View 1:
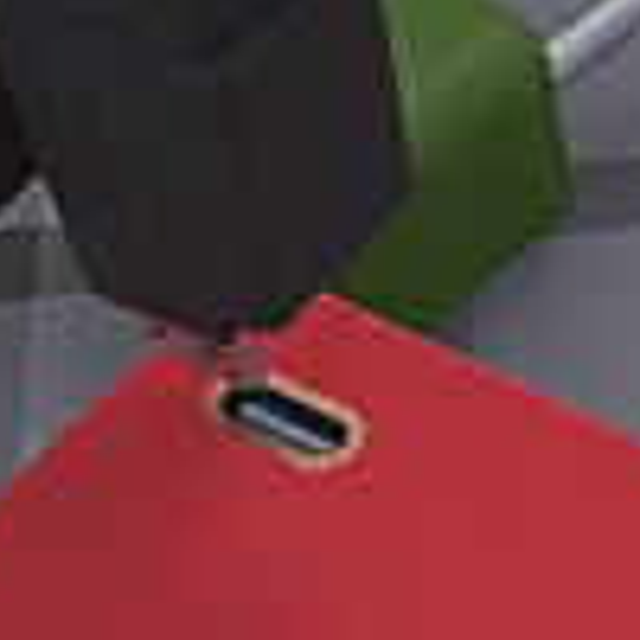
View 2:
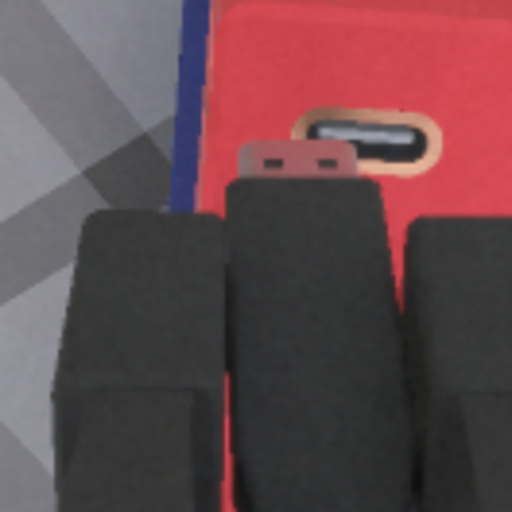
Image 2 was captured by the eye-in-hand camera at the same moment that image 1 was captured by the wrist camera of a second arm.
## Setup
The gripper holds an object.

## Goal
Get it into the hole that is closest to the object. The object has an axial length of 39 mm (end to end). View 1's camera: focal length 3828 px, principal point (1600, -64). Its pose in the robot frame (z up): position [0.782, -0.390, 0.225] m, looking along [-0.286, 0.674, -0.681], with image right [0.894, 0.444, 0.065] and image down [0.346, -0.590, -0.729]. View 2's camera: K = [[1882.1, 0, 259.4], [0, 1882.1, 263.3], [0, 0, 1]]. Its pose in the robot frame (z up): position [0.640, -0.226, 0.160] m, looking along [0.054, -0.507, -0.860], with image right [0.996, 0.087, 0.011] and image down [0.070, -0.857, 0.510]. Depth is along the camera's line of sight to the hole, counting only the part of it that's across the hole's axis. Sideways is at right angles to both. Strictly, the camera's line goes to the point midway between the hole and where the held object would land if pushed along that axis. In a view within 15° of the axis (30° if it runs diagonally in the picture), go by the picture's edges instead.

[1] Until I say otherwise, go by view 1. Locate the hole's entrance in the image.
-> (283, 419)

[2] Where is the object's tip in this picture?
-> (210, 358)

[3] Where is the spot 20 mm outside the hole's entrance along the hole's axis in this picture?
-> (224, 194)

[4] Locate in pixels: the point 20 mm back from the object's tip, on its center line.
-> (133, 150)

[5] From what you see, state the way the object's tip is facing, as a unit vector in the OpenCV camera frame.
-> [-0.05, 0.67, 0.74]

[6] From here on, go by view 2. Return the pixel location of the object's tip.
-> (297, 153)

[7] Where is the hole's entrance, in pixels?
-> (366, 141)

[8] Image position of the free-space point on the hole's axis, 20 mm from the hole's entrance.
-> (386, 287)

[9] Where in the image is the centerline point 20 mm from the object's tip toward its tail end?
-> (312, 327)

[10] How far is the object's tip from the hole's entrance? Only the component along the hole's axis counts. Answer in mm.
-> 2.7 mm

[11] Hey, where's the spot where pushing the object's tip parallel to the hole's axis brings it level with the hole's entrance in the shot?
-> (296, 135)

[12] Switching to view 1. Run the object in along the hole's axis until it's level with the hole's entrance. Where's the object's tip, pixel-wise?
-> (218, 387)

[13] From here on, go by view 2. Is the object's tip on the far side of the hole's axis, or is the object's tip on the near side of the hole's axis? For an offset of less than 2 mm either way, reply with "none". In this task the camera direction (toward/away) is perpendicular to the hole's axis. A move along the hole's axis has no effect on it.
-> none

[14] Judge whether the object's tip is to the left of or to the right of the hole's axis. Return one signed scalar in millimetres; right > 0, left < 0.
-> -4.9

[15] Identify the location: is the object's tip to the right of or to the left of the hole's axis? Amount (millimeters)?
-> 4.9 mm left

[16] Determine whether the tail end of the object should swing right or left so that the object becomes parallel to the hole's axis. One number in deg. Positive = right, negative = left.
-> -1

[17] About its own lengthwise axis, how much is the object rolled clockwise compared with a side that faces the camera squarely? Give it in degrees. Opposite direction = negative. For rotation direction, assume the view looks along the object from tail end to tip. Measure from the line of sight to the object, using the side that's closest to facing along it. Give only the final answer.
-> 6

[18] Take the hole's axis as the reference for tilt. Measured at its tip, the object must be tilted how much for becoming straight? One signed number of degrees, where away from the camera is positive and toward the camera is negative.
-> +5°

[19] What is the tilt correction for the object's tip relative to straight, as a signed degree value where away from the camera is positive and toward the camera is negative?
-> +5°

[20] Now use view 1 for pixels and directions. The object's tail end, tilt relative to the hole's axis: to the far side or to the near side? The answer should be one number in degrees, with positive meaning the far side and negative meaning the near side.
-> -4

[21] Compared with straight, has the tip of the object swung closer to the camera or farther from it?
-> farther
